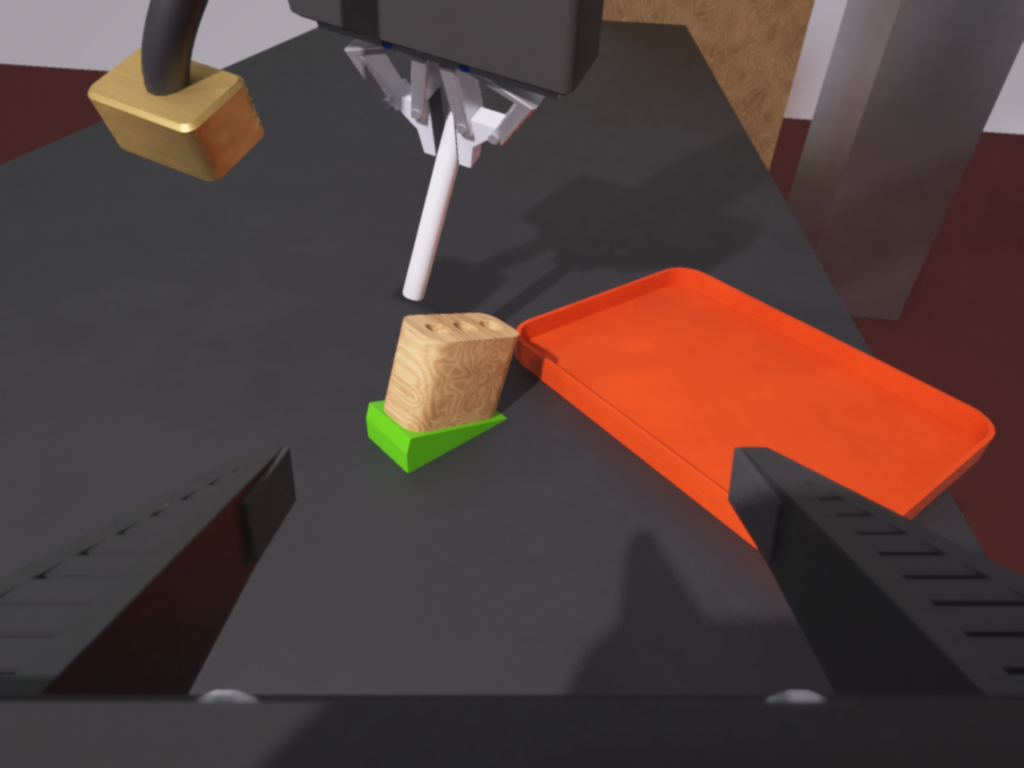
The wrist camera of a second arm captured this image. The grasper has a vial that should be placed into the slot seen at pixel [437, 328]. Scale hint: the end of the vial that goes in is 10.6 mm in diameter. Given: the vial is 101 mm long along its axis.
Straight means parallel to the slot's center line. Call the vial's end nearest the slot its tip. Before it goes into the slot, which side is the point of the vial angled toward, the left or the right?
It's angled toward the left.
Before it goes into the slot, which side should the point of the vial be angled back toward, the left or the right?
It should be angled back toward the right.
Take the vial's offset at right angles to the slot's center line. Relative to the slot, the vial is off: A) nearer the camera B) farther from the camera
B
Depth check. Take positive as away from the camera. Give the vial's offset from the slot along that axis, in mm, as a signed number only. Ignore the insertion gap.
+31.8
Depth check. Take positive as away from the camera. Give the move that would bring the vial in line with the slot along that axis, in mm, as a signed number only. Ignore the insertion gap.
-31.8
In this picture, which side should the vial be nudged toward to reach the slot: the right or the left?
It should be nudged toward the right.
